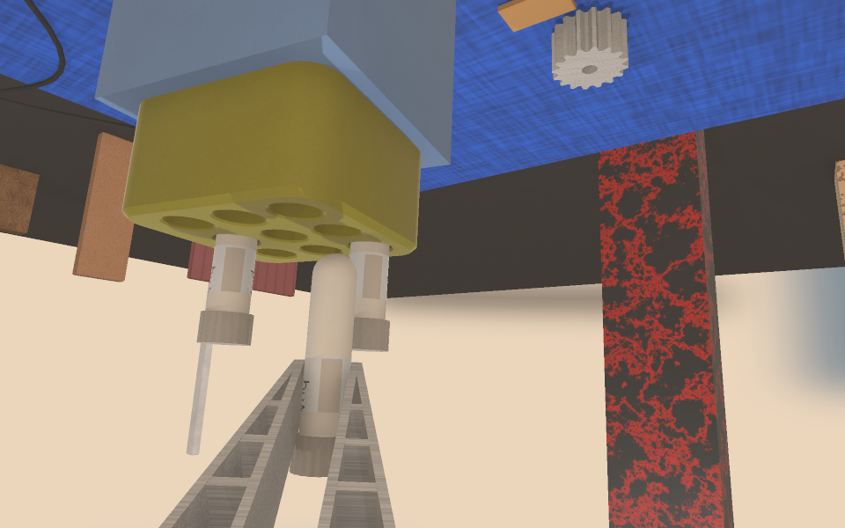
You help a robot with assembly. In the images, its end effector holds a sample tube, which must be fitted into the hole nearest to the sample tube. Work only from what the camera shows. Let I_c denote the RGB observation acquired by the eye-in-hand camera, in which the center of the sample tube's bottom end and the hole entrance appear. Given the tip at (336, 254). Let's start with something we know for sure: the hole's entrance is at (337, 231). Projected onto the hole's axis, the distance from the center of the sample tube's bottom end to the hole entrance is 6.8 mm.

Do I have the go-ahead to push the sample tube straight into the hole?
Yes. It's lined up and straight, so guide it straight in.
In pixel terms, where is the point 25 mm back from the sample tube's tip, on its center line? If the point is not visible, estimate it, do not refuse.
(329, 340)
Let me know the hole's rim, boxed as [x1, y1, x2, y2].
[312, 224, 361, 238]
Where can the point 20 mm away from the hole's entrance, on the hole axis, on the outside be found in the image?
(331, 298)
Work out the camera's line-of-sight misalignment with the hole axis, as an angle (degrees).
75.0
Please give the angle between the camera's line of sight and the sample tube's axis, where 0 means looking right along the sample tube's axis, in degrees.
77.3
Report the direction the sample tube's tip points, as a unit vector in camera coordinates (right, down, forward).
[0.04, -0.98, 0.21]
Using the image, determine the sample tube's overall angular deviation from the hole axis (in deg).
0.3
